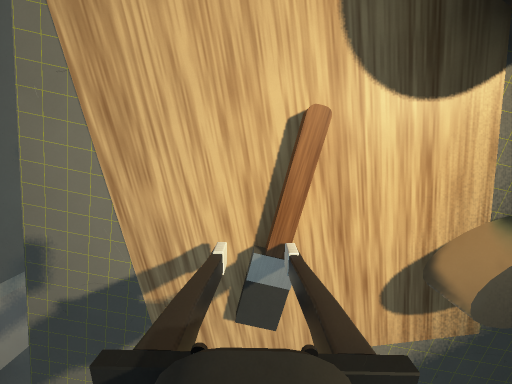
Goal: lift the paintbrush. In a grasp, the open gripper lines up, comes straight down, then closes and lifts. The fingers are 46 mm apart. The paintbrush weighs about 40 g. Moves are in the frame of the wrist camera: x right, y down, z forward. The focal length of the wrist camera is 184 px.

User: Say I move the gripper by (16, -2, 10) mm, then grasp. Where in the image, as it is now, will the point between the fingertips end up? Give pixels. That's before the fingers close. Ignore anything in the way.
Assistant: (275, 246)

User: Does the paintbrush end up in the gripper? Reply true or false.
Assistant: true

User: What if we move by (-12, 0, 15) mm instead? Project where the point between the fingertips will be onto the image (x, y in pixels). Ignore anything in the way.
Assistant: (241, 247)

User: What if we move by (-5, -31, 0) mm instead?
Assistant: (249, 213)

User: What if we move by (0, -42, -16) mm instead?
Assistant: (255, 201)
